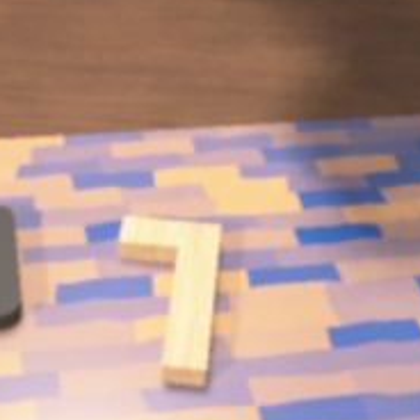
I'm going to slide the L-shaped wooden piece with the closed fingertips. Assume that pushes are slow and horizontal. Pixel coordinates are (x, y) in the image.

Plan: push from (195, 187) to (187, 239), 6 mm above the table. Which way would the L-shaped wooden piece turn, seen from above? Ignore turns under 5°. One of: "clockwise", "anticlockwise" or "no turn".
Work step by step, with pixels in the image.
In the image, it goes mostly down.
The center of mass is at (182, 283).
The push's line passes through the center of mass.
Pushing down, through the center of mass, slides it with almost no turn.
Answer: no turn
